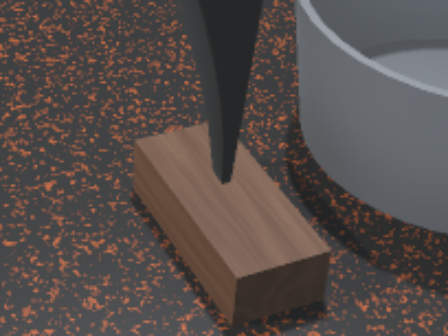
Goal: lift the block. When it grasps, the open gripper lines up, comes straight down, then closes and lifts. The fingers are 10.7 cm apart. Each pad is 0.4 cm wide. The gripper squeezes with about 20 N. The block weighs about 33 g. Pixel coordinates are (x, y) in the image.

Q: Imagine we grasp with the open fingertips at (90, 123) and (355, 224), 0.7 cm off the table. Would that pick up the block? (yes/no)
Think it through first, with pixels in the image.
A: Way in: clear.
The fingers overlap it by 1.4 cm from their tips.
They meet a corner or a slope.
That's too steep for friction to hold.
Answer: no
